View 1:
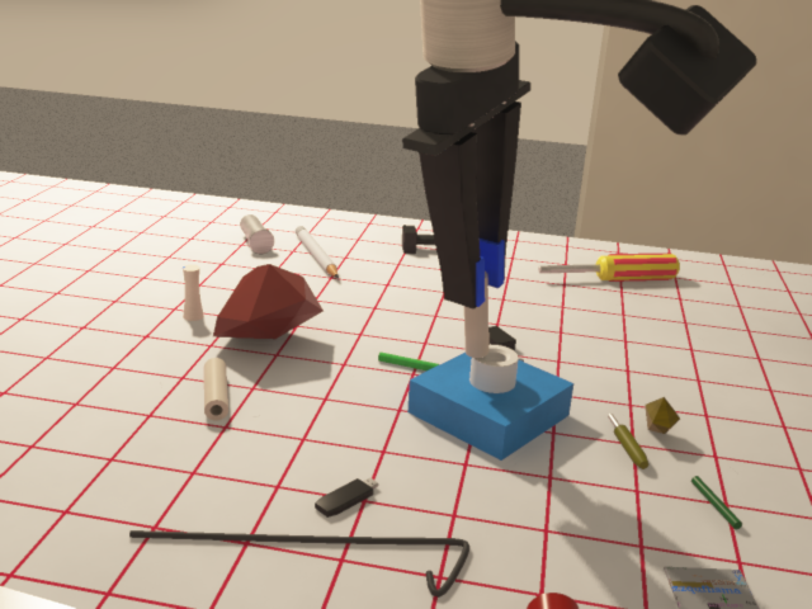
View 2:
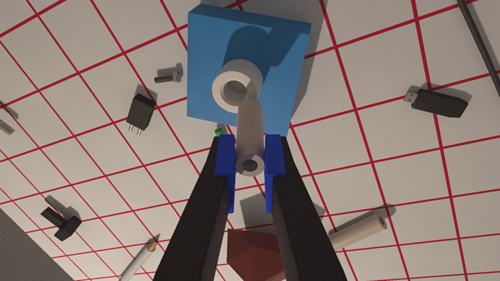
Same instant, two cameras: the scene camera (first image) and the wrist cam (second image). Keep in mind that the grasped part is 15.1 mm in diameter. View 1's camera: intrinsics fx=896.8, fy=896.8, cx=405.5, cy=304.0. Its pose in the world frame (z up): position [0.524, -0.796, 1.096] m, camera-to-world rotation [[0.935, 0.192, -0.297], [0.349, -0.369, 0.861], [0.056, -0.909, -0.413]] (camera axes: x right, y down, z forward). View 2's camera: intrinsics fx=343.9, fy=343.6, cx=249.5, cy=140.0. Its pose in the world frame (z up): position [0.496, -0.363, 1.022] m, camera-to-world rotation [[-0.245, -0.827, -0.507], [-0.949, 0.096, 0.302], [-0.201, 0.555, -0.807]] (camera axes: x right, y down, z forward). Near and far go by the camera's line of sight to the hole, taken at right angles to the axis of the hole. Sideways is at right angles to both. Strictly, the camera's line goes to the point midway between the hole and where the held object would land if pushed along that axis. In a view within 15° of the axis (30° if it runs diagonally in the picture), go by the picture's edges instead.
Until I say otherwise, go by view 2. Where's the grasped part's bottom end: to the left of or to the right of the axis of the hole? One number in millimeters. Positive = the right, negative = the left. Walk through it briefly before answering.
Tip at (249, 108), hole at (234, 92)
Gap along the axis ≈ 4.8 mm
Pushed straight in, it lands at (251, 105)
Its miss has a component of 20.7 px to the right
Scale that way ≈ 1.57 px/mm
Offset = 20.7 / 1.57 = 13.2 mm
So: 13.2
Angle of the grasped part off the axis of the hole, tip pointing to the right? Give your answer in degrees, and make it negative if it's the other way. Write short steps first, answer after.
Tip at (249, 108)
50 mm back along its center line: (249, 157)
If it were straight, that would be at (230, 155)
The difference has a component of 18.2 px to the right
At about 1.96 px/mm, that's 18.2 / 1.96 = 9.3 mm
Its tail end leans asin(9.3 / 50) = 11° that way, so its tip points to the left
So: -11
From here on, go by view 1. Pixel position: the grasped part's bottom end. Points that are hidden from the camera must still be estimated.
(477, 350)
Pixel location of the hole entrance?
(495, 355)
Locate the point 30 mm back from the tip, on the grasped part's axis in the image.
(476, 312)
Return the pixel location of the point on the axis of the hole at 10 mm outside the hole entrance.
(496, 341)
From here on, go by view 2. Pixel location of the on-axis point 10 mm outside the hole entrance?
(230, 100)
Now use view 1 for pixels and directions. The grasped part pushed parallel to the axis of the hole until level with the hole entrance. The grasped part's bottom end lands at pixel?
(476, 357)
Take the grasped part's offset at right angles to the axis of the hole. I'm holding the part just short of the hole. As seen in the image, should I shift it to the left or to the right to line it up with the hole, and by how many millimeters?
To the right, 11.8 mm
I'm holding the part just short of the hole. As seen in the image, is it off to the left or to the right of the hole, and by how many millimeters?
To the left, 11.8 mm
